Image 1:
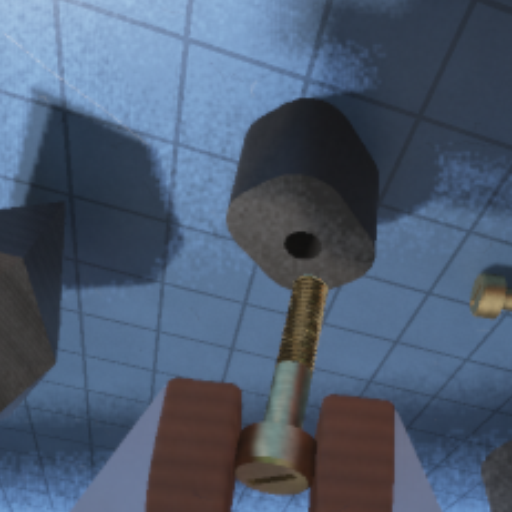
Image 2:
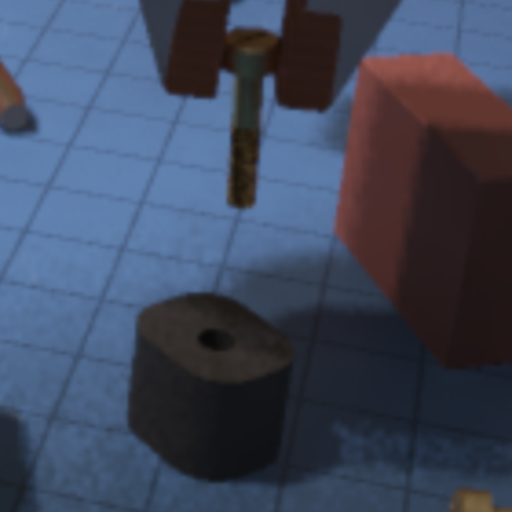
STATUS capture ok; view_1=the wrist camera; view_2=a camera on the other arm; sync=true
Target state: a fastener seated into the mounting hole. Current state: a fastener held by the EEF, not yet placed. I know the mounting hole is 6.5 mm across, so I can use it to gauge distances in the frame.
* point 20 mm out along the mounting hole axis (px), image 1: (289, 339)
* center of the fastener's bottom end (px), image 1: (311, 286)
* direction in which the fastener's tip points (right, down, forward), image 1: [0.14, -0.84, 0.52]
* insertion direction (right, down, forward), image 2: [-0.06, 0.90, 0.43]
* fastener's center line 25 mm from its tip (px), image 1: (278, 444)

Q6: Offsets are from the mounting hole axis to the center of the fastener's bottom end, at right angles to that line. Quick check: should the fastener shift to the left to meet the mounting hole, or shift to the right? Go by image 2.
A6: It should shift to the left.
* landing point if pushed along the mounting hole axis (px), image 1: (322, 193)

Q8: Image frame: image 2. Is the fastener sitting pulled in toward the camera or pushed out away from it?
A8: Pushed out away from the camera, 11.8 mm.

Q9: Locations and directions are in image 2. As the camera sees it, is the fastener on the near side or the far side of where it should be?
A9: the far side
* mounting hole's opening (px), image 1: (302, 245)
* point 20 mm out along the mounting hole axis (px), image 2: (230, 233)
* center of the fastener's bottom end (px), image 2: (241, 203)

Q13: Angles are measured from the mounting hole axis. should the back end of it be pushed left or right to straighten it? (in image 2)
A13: right
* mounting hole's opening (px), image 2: (216, 340)
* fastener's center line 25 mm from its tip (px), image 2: (249, 63)
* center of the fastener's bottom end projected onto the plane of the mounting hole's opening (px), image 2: (228, 303)
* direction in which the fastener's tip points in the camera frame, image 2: [0.00, 0.90, 0.43]
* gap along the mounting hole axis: 19.2 mm
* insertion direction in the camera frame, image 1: [0.08, -0.85, 0.52]
